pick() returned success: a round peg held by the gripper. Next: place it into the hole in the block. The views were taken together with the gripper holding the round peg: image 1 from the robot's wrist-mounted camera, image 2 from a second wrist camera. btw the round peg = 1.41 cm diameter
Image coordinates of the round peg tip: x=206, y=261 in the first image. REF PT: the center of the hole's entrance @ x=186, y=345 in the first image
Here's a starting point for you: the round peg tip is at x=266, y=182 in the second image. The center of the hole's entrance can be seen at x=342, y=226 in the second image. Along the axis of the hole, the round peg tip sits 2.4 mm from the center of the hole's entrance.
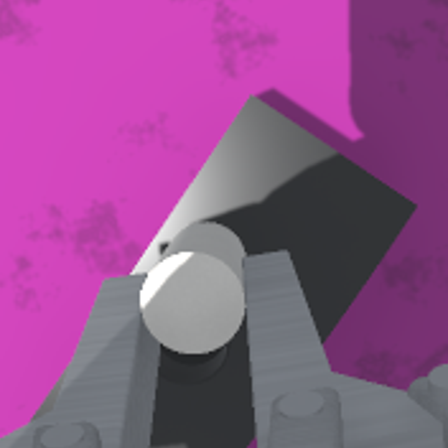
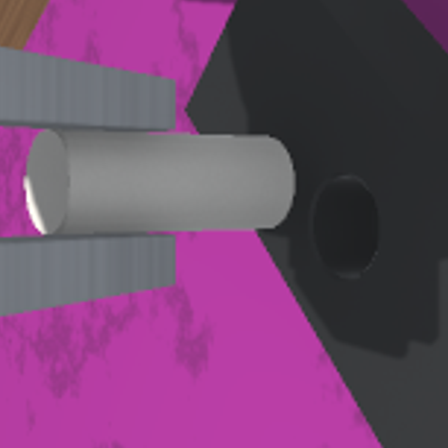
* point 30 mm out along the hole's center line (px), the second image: x=160, y=231
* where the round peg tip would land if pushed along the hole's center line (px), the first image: x=206, y=259
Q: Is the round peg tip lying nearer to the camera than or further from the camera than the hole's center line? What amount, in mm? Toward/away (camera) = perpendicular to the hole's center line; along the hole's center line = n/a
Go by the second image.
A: 15 mm further
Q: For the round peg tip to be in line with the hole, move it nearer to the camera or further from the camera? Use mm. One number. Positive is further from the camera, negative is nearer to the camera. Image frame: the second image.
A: -15
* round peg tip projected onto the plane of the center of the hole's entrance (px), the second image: x=278, y=182
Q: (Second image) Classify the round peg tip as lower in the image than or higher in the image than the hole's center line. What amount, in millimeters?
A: 7 mm higher
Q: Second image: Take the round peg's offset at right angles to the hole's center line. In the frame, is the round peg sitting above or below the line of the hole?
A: Above
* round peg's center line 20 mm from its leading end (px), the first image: x=199, y=282
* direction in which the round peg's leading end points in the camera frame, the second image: [0.83, 0.00, 0.56]
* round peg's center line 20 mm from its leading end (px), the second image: x=152, y=182
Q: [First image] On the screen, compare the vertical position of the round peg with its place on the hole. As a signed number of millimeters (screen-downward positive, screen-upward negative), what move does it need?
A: +16 mm
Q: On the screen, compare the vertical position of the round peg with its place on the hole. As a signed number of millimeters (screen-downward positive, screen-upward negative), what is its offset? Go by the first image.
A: -16 mm
